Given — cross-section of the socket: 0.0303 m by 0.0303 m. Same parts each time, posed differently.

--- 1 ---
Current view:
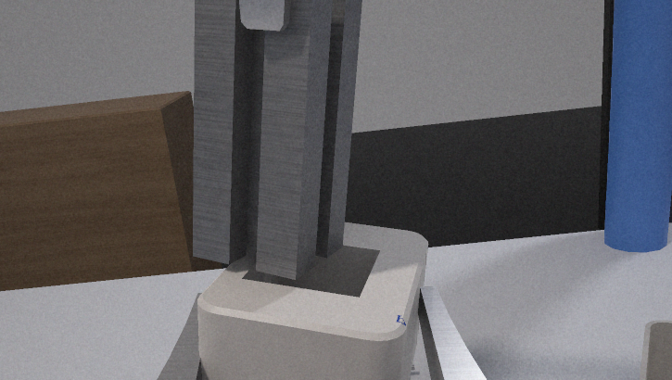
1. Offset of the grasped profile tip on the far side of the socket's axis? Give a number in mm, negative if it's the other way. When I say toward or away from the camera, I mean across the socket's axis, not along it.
4.0

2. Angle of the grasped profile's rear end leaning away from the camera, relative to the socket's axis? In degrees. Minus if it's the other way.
4
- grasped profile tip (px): (271, 251)
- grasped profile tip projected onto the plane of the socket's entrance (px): (270, 256)
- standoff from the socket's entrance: 1.5 mm

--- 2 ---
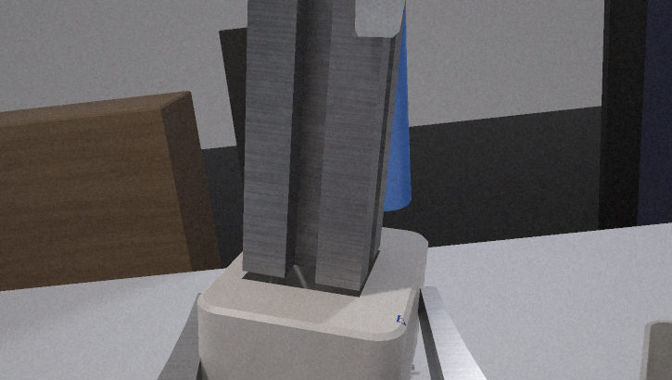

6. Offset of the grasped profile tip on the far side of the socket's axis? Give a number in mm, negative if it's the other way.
0.1

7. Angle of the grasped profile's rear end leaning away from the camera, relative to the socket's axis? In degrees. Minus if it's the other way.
0
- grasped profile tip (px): (315, 257)
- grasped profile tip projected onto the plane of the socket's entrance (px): (315, 263)
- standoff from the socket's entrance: 1.8 mm

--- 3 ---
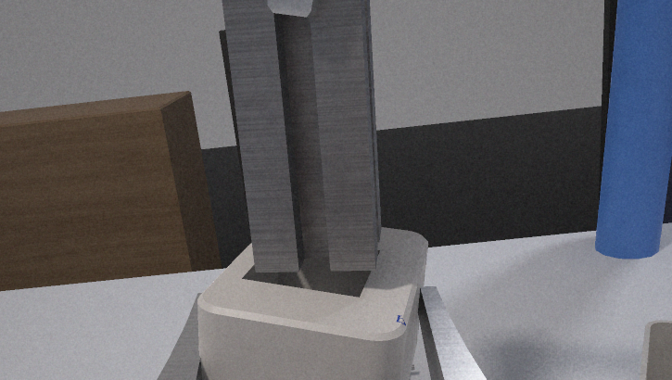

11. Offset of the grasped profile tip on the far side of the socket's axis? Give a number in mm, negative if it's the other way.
1.2

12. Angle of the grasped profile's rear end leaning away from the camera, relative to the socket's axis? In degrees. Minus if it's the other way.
2
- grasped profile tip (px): (322, 249)
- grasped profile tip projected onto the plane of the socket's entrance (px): (322, 262)
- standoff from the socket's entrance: 3.9 mm

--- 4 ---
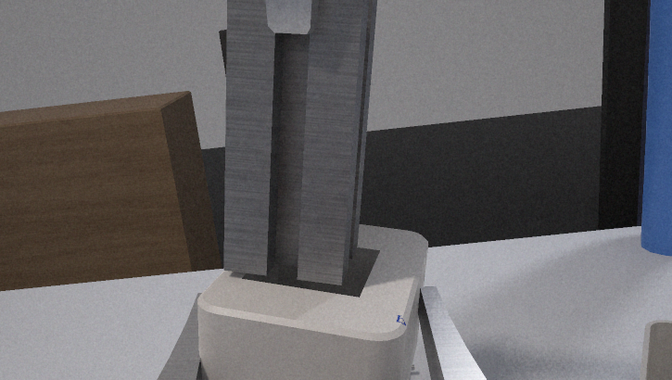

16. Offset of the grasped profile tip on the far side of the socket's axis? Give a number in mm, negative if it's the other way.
1.4

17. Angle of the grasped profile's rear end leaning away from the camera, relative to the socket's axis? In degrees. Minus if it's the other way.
3
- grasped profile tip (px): (295, 257)
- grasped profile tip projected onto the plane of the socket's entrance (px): (295, 260)
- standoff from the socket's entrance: 1.1 mm

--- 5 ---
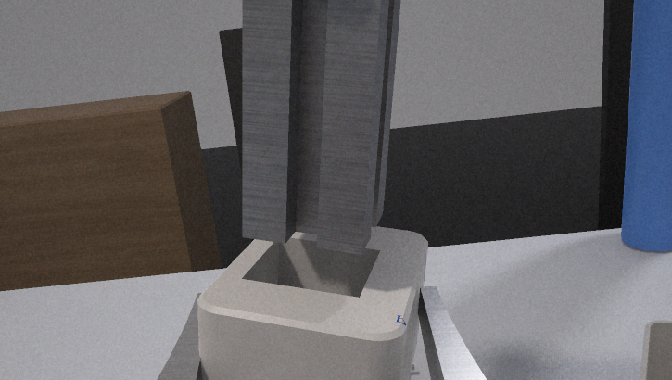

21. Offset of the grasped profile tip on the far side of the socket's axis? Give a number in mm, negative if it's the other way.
0.0

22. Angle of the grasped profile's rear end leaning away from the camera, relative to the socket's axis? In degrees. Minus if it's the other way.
0
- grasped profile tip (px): (317, 224)
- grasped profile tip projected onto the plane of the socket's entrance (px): (315, 263)
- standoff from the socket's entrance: 11.2 mm

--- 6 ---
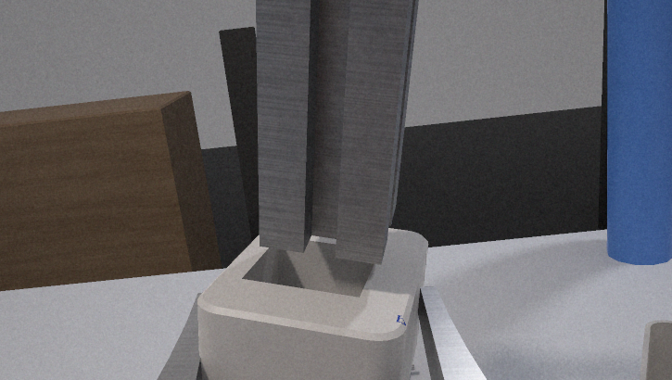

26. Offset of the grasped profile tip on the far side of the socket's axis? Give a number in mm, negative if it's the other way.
-1.0

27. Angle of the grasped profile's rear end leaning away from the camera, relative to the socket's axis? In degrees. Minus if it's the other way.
-10
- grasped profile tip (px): (331, 224)
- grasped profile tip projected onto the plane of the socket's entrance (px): (329, 266)
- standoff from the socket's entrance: 11.8 mm

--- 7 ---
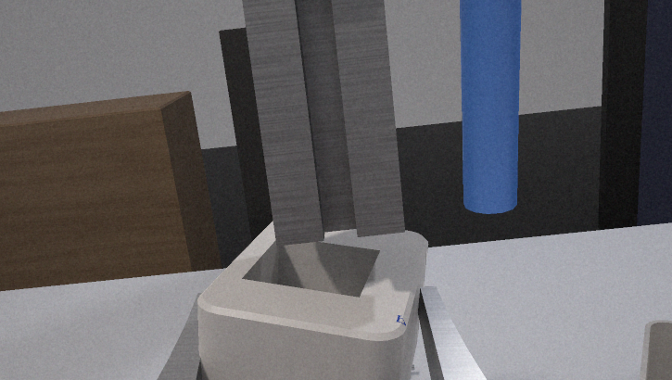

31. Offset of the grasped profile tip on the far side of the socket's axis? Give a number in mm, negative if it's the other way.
-4.2

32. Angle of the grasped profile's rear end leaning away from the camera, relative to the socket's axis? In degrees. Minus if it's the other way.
8
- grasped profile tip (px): (340, 224)
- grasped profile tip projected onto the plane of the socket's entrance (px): (337, 271)
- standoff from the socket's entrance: 13.3 mm

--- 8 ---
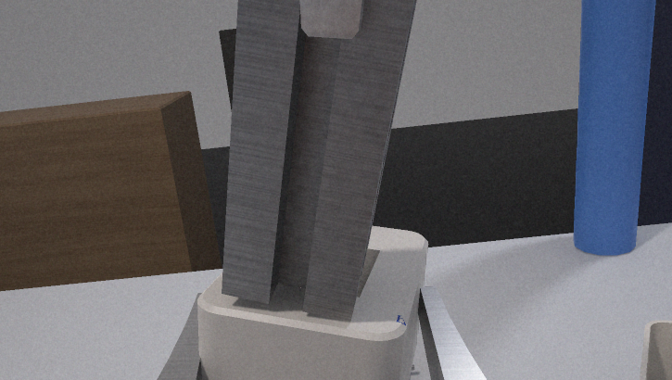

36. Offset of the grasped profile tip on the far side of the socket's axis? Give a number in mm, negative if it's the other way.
-13.9

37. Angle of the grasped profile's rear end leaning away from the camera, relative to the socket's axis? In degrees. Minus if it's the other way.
-10
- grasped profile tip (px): (299, 270)
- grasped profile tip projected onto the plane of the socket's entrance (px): (299, 286)
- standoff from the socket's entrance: 4.2 mm
